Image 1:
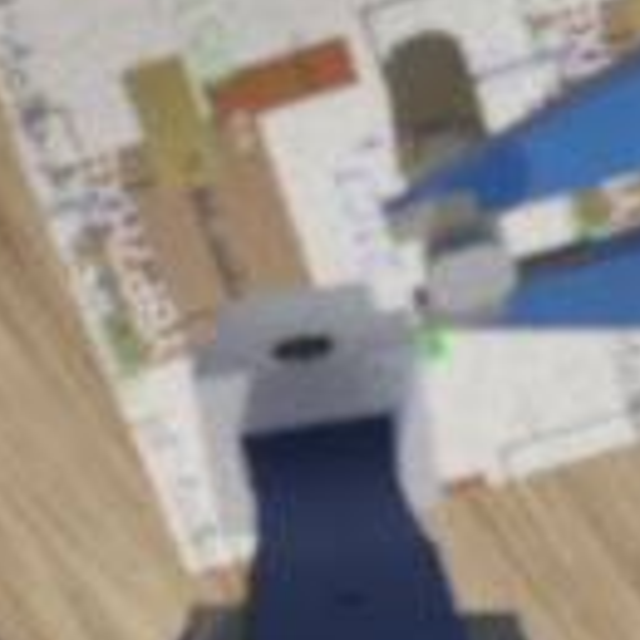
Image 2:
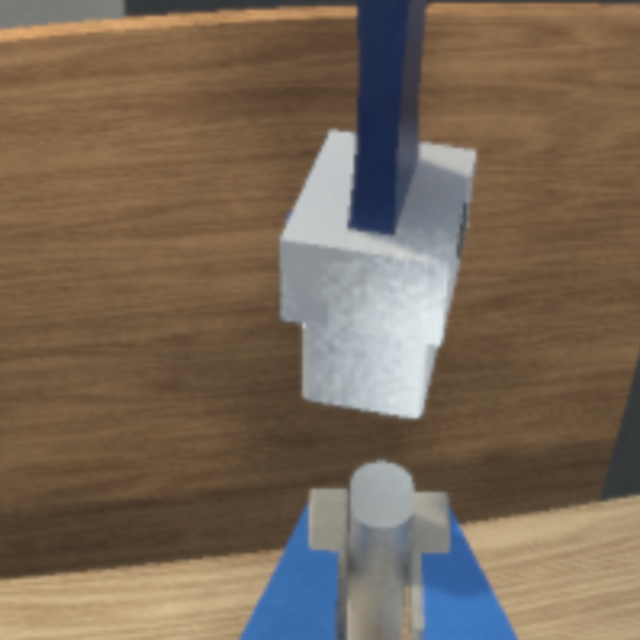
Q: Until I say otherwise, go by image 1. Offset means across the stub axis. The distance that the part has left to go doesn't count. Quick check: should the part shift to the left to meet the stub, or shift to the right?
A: It should shift to the right.
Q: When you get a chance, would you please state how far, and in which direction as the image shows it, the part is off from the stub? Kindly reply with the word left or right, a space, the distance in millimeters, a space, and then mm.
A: left 25 mm
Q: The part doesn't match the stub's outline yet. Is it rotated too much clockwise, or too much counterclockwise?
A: It's rotated too much clockwise.
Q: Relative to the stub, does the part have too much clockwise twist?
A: Yes.
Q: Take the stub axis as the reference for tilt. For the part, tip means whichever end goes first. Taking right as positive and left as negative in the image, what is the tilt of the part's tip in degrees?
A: -5°
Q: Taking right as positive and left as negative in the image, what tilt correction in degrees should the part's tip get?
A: 5°
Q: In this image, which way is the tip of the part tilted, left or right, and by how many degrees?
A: Left, 5 degrees
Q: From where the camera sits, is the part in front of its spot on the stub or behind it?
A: behind
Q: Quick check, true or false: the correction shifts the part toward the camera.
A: True
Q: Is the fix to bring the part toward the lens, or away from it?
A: Toward the lens, 7 mm.
